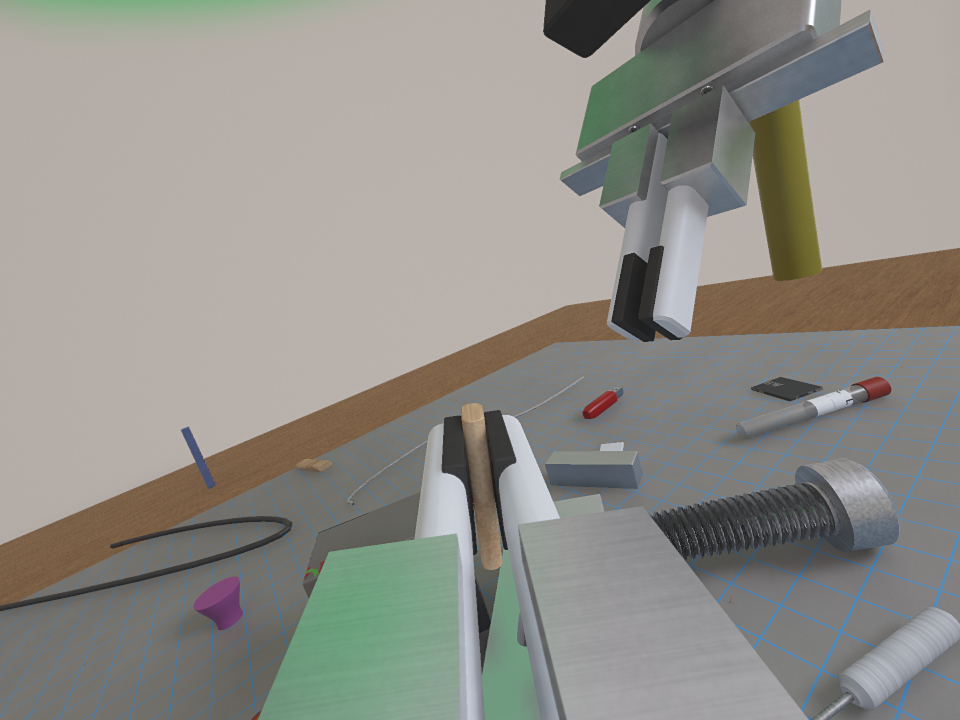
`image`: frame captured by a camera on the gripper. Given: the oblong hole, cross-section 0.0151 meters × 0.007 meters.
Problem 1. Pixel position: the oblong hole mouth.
(528, 625)
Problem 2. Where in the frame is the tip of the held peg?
(490, 553)
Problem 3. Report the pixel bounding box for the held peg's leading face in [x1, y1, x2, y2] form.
[480, 538, 502, 570]
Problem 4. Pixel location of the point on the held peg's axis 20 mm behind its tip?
(483, 497)
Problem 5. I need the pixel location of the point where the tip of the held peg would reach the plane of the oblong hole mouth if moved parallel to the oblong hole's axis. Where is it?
(516, 628)
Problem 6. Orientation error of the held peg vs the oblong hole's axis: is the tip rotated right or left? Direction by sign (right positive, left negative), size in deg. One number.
-10
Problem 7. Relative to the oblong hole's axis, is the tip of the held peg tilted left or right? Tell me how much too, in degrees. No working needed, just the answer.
10 degrees left
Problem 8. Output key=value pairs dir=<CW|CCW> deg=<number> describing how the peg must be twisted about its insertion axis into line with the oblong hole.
dir=CW deg=14
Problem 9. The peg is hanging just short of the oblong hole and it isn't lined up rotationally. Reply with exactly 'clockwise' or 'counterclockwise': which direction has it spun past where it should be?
counterclockwise
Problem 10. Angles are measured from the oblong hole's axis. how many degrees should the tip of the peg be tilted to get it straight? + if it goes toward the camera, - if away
+4°
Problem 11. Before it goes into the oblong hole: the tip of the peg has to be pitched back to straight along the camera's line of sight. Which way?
Toward the lens
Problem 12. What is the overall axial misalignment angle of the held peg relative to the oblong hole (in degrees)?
10
